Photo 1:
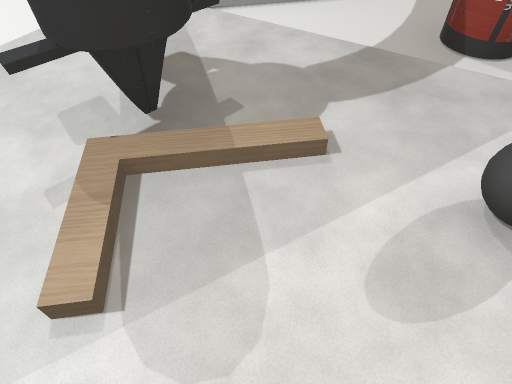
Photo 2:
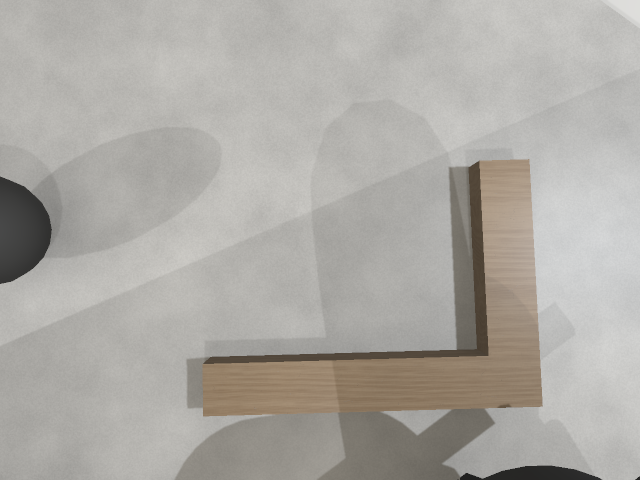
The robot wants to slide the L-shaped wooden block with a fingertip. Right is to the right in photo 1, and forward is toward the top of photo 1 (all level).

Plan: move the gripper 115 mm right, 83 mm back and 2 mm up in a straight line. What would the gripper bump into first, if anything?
The L-shaped wooden block
